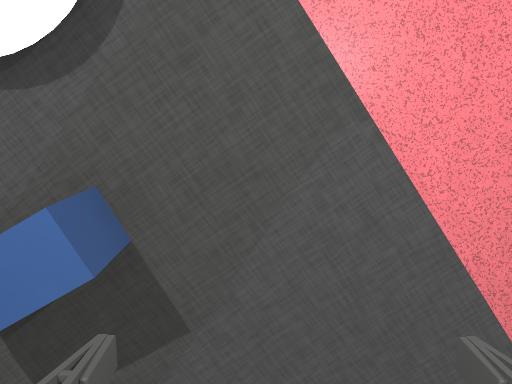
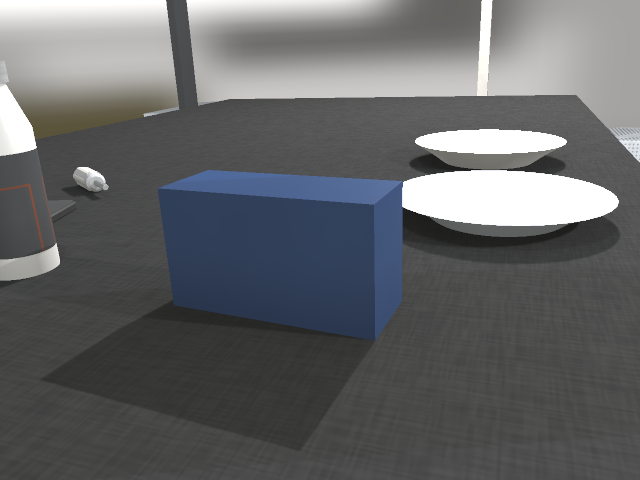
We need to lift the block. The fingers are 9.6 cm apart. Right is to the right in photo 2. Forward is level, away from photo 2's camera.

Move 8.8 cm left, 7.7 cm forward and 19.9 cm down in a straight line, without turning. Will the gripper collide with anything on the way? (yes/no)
yes
